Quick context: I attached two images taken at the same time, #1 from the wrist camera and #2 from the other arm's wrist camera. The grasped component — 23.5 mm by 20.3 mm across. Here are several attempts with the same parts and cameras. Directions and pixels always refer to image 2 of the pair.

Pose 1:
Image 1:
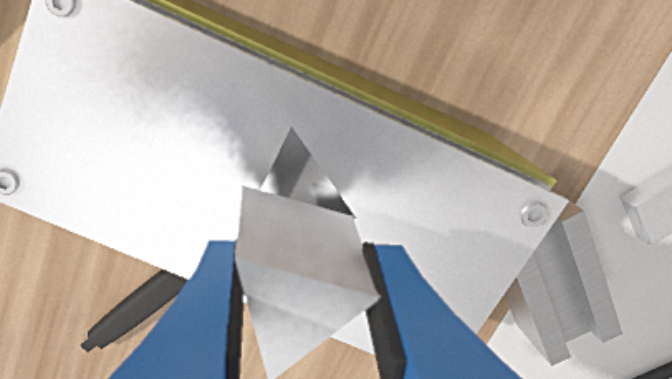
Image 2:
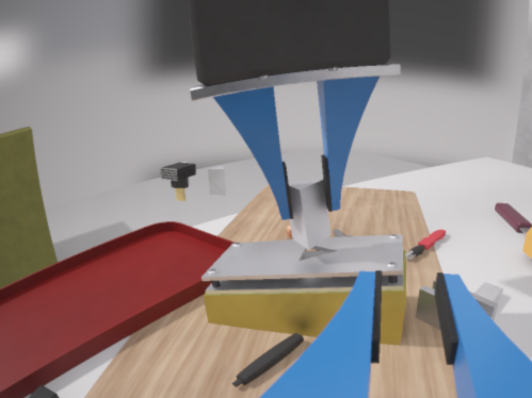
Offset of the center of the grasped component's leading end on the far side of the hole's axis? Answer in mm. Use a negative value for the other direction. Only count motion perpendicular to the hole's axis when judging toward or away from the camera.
-5.3
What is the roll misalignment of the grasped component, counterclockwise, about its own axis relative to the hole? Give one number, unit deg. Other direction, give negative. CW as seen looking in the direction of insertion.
37.7

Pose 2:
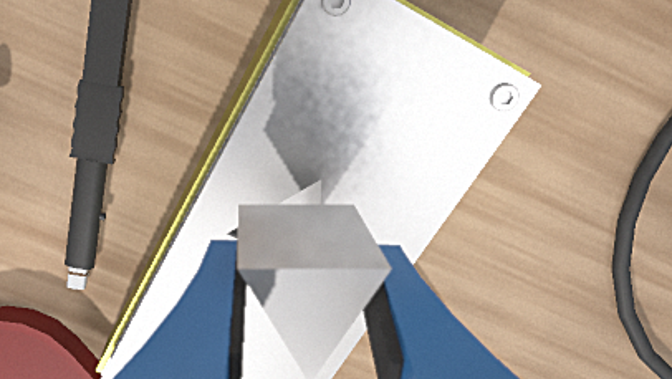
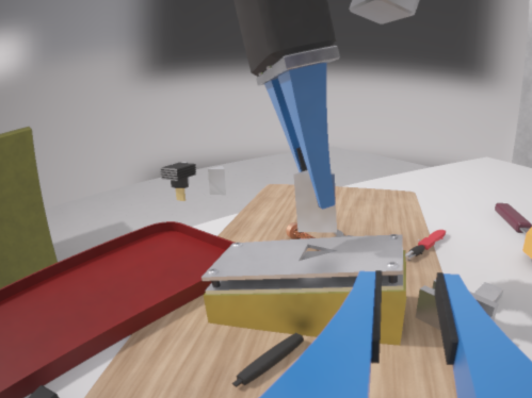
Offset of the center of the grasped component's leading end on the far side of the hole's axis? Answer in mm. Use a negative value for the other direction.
0.8
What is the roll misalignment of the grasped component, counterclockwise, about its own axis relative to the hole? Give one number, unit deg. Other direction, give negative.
-31.9

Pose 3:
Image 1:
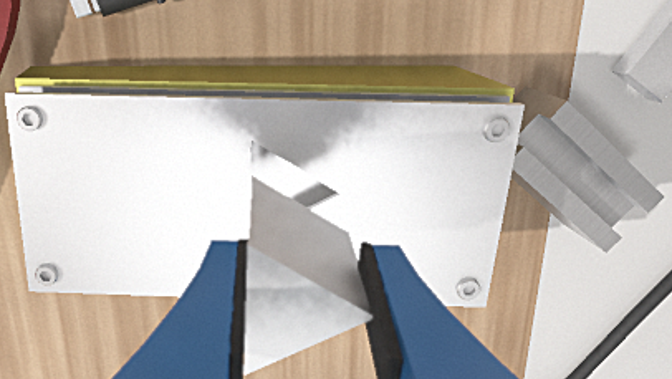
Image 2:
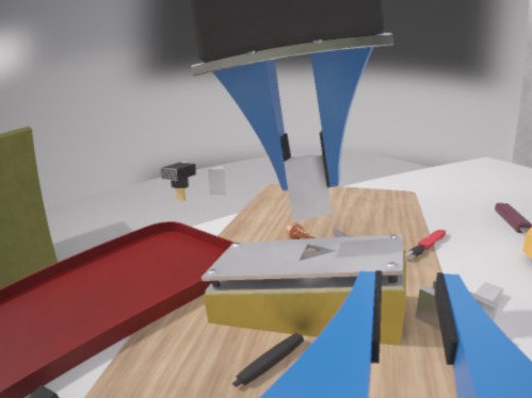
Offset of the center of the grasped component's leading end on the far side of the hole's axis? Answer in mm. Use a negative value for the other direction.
0.0
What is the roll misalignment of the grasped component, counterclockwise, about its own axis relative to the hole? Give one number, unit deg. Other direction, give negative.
0.0

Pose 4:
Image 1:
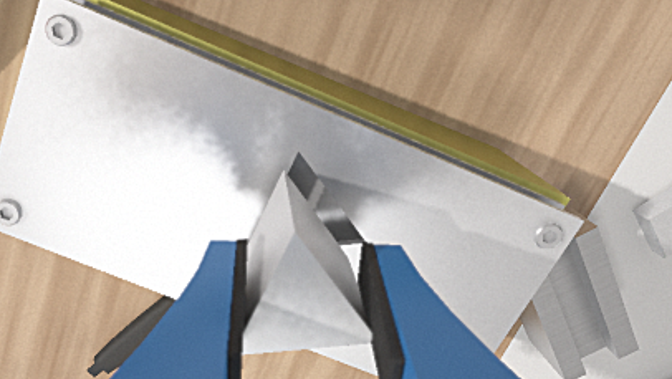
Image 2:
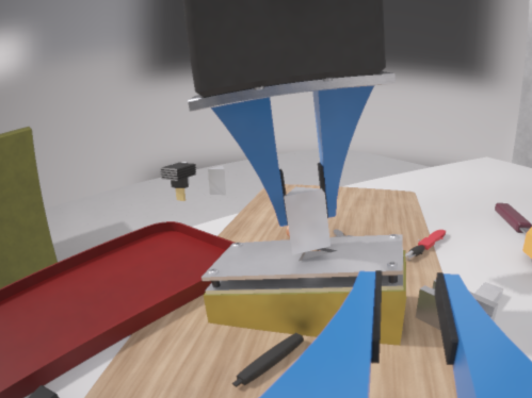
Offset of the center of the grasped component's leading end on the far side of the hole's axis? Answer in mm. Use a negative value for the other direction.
-2.1
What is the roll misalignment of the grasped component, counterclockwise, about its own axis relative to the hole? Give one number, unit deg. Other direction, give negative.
-0.8

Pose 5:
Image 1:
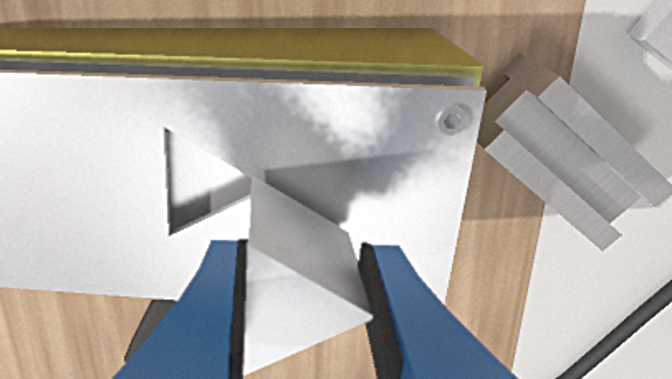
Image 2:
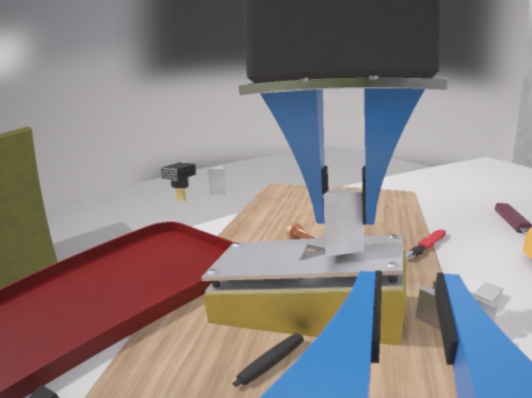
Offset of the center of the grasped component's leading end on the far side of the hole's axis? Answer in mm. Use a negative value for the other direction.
-11.3
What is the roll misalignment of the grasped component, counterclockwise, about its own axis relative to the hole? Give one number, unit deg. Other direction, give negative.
0.0

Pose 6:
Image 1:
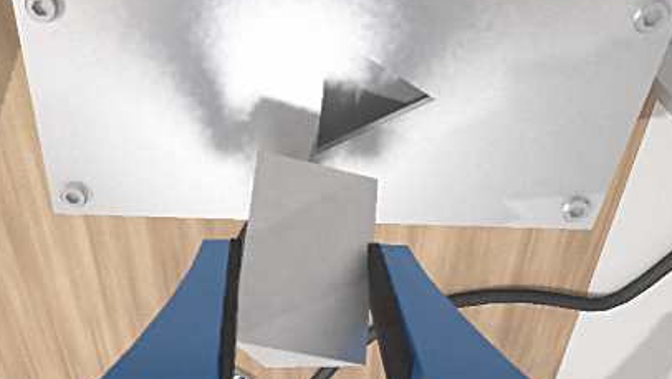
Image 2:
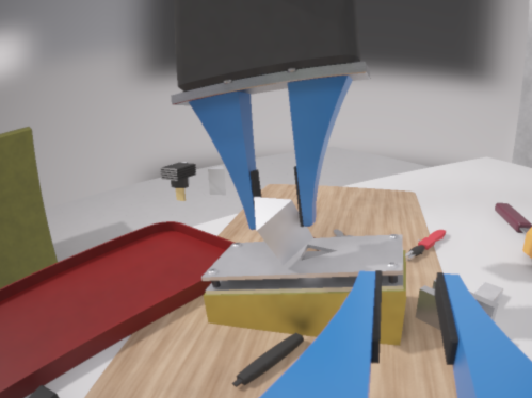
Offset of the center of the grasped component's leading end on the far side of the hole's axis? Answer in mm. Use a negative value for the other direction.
-9.0
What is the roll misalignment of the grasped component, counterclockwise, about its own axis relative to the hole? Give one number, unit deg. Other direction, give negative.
13.4
